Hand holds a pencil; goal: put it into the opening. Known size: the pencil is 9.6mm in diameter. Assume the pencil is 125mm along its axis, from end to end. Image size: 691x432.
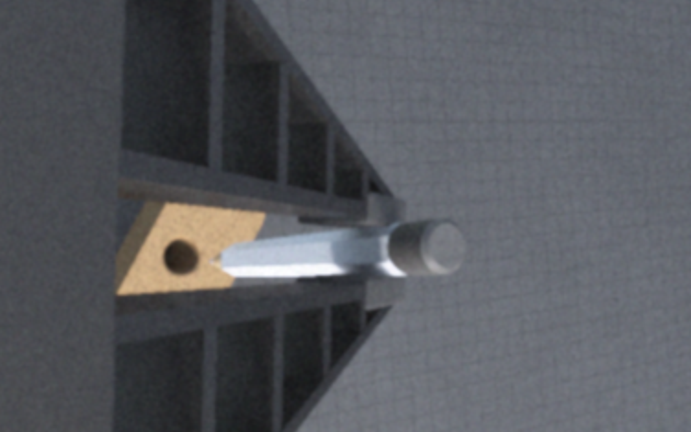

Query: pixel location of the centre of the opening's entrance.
(181, 256)
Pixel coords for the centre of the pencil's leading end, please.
(210, 261)
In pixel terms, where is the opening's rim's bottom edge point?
(180, 274)
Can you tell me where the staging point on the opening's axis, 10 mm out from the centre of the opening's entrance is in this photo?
(189, 256)
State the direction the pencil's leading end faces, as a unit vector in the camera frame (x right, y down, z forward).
[-0.49, 0.06, 0.87]
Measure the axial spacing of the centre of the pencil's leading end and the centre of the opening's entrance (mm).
26.1
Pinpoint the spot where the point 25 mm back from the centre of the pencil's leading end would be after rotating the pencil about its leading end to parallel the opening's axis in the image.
(236, 263)
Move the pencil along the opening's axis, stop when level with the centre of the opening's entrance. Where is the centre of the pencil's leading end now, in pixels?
(188, 259)
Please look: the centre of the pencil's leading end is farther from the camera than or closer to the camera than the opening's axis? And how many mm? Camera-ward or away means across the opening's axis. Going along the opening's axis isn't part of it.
2.4 mm farther
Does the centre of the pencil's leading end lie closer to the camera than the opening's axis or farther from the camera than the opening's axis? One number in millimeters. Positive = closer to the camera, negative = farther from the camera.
-2.4
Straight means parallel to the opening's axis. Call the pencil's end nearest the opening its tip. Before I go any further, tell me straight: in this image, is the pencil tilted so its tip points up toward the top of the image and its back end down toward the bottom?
No
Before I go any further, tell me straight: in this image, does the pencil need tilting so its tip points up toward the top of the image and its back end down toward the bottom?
Yes
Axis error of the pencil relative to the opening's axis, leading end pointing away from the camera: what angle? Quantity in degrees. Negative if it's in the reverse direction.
-1
